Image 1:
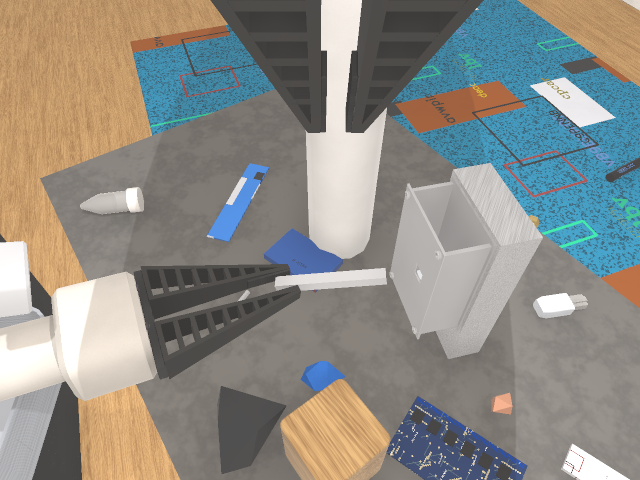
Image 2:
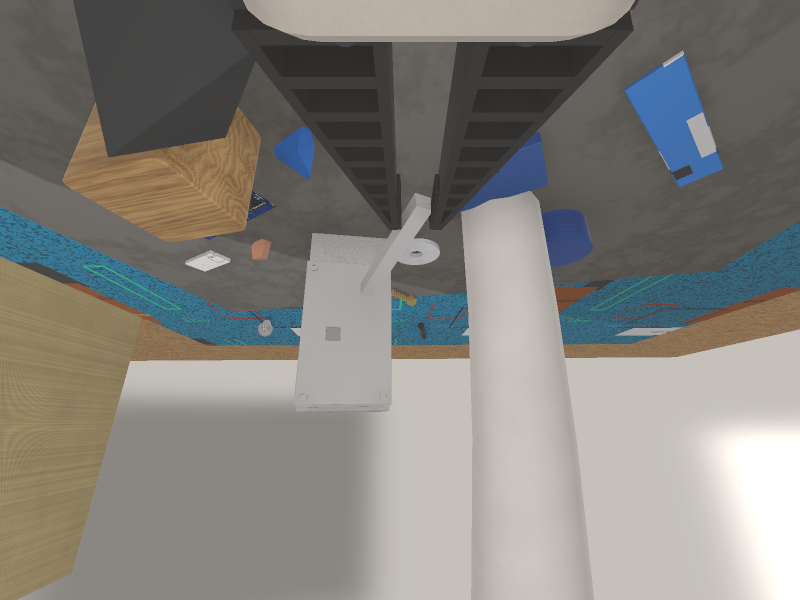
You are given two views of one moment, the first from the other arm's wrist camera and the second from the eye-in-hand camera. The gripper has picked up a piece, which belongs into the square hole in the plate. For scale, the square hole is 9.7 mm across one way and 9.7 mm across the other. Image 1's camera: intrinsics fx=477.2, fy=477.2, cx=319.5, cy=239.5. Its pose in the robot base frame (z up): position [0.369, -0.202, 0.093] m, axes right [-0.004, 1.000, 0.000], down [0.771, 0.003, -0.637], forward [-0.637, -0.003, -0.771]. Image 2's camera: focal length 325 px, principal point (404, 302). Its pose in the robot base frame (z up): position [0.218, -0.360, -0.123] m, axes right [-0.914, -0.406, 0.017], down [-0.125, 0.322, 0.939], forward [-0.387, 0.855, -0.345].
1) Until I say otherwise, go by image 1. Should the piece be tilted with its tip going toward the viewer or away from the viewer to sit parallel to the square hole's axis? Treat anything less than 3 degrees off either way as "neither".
away
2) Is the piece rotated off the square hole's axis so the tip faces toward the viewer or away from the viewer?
toward
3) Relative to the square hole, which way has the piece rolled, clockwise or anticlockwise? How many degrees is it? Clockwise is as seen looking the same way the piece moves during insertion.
0.4 degrees clockwise
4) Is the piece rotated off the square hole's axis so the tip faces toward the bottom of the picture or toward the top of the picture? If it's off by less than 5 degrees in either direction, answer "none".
down
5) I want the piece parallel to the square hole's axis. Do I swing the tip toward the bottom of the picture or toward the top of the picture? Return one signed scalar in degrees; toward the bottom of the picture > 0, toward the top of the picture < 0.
-7.3
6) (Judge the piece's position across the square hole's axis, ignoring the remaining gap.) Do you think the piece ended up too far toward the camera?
No
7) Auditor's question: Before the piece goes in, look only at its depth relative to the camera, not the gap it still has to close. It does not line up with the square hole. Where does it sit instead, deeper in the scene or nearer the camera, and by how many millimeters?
Deeper in the scene, 37 mm
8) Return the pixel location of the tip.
(386, 276)
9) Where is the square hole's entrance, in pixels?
(418, 273)
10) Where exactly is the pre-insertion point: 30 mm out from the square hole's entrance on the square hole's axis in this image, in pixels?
(377, 282)
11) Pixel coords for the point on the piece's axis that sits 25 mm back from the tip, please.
(354, 278)
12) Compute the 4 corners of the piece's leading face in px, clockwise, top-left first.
(385, 267), (386, 274), (387, 284), (386, 277)
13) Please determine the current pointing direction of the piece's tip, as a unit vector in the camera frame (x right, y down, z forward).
[0.98, -0.09, -0.16]
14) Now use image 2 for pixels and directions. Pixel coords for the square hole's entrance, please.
(332, 333)
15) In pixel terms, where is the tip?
(366, 289)
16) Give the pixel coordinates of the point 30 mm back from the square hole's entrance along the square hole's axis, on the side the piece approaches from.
(331, 321)
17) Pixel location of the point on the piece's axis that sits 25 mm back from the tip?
(379, 270)
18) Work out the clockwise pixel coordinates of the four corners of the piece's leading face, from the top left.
(360, 283), (372, 285), (372, 296), (360, 294)
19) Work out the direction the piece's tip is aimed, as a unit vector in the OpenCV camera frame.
[-0.42, 0.48, 0.77]
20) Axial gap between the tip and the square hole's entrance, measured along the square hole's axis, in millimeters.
13 mm
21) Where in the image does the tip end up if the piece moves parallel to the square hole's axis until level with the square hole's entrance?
(365, 296)
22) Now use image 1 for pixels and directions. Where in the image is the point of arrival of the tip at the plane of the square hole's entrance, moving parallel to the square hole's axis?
(401, 272)
